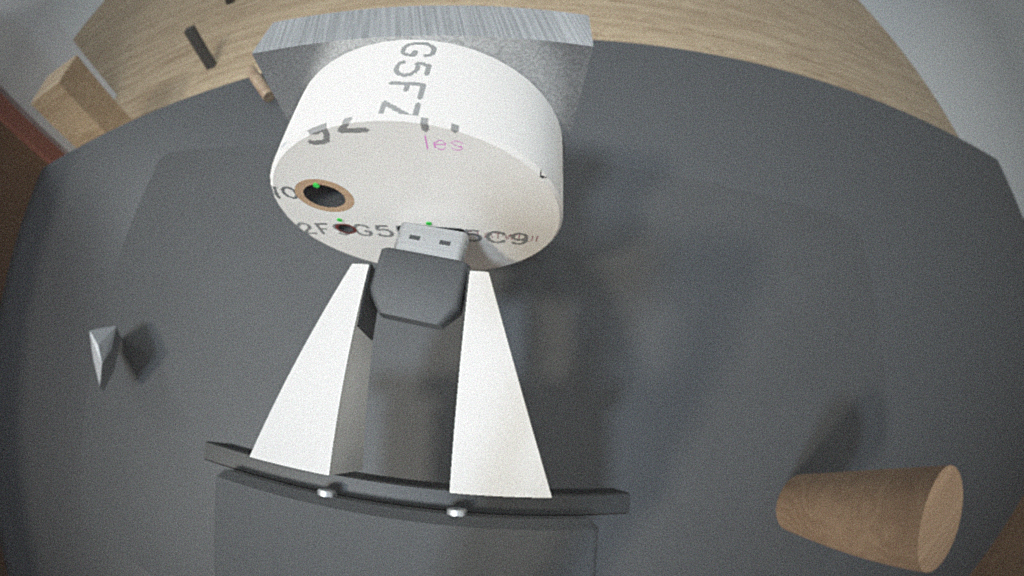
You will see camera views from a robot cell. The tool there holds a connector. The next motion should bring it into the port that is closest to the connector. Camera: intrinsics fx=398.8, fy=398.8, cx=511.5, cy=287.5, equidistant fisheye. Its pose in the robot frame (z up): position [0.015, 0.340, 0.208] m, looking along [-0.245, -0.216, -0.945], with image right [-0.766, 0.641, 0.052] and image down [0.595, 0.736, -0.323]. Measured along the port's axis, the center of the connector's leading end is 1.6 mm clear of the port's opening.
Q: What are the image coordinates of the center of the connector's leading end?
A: [435, 231]
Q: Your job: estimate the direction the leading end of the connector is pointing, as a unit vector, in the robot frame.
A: [-0.77, -0.64, 0.00]
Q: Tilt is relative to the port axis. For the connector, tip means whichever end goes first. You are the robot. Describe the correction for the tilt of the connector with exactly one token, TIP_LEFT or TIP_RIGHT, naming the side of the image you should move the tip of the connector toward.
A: TIP_LEFT
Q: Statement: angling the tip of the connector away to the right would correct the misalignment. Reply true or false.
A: false
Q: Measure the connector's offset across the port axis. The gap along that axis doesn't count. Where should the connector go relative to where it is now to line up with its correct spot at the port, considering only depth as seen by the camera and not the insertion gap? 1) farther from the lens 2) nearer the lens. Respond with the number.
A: 1
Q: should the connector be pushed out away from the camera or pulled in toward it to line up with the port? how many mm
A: pushed out away from the camera, 4.1 mm
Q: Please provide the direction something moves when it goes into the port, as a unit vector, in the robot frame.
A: [-0.68, -0.73, 0.00]
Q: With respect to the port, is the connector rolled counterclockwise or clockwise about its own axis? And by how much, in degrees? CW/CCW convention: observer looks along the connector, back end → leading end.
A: 0°
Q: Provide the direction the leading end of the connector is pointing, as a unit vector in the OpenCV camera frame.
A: [0.18, -0.93, 0.33]
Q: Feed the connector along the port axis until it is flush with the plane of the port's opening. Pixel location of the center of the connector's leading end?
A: [435, 227]
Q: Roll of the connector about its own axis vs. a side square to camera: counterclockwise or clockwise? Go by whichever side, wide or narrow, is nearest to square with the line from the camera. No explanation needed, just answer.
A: Counterclockwise
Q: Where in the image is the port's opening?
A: [431, 232]
